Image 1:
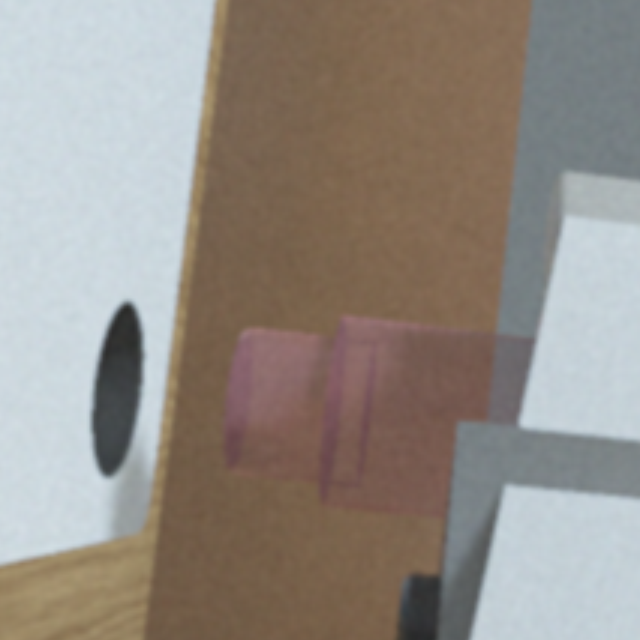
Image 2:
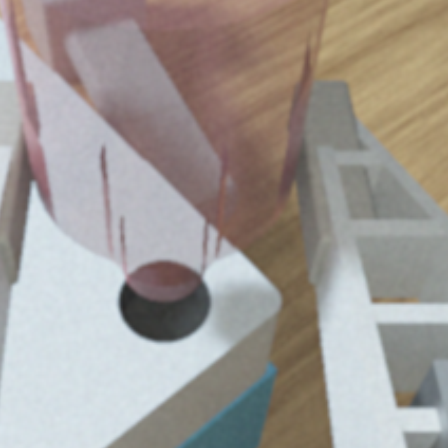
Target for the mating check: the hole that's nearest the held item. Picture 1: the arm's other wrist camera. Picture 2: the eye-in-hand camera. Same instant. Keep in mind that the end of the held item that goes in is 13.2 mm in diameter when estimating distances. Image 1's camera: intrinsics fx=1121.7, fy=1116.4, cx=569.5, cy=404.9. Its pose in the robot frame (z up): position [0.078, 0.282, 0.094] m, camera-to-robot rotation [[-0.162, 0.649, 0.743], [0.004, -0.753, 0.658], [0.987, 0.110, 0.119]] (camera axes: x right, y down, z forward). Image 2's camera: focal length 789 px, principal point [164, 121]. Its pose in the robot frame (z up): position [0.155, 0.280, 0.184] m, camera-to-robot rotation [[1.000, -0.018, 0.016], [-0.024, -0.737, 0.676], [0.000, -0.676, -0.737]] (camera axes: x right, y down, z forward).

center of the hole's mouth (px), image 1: [119, 389]
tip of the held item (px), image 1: [239, 400]
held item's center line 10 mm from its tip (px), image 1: [352, 413]
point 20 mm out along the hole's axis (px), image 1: [349, 414]
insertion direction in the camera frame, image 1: [-0.99, -0.11, -0.12]
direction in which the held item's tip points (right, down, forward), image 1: [-0.99, -0.11, -0.12]
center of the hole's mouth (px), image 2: [164, 300]
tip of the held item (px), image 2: [164, 266]
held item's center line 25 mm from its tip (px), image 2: [164, 166]
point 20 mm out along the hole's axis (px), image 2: [164, 232]
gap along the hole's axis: 1.02 cm
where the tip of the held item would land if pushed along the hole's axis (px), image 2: [164, 299]
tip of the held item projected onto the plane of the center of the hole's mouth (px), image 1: [120, 388]

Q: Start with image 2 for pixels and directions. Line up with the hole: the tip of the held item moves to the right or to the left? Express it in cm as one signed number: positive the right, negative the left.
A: 0.00
